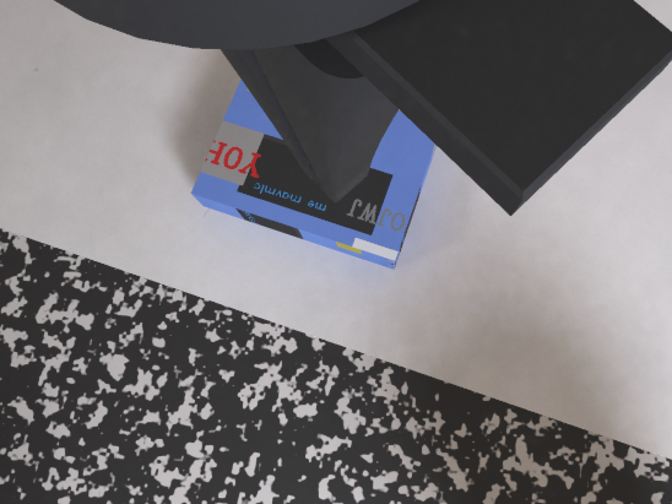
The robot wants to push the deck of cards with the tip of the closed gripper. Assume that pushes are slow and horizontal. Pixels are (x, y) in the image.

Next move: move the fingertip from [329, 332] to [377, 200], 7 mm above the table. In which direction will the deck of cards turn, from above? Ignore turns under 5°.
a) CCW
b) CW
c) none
a
